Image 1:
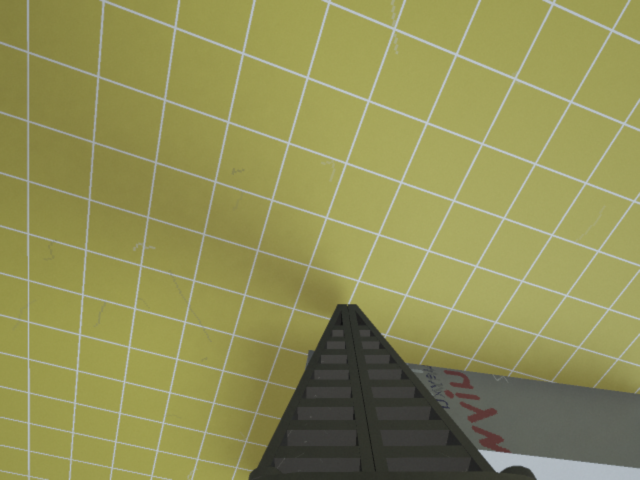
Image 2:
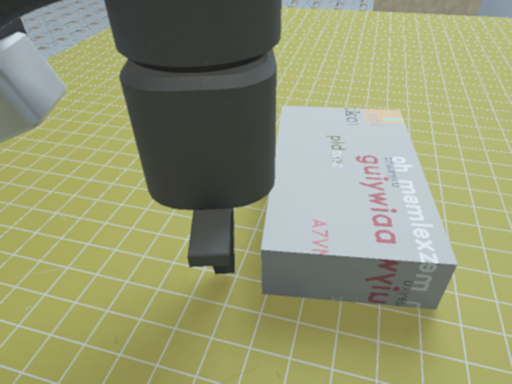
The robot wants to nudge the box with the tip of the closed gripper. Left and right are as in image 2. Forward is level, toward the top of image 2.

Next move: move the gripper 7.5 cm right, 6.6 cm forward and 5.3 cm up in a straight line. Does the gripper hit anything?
Yes
